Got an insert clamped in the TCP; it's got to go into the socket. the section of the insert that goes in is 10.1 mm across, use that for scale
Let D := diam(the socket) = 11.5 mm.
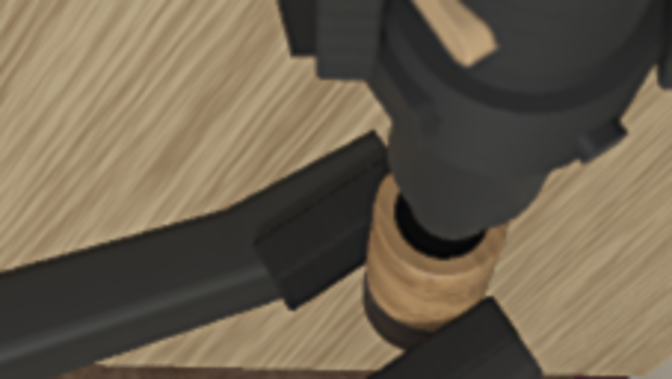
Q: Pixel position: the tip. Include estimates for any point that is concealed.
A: (452, 197)
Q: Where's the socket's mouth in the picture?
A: (442, 213)
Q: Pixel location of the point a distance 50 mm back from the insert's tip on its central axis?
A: (501, 55)
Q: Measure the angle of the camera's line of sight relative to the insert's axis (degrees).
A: 15.0°
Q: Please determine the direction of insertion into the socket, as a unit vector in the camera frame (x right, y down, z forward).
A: [0.01, 0.50, 0.87]
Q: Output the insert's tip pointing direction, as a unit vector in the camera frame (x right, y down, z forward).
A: [0.02, 0.40, 0.92]
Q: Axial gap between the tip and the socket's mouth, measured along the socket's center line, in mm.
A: 6 mm
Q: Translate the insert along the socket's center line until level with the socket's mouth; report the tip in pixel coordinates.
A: (447, 216)
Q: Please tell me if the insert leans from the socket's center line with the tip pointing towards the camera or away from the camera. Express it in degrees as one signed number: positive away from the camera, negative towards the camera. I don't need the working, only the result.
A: +6.4
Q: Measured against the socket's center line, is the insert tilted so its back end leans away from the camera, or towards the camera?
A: towards
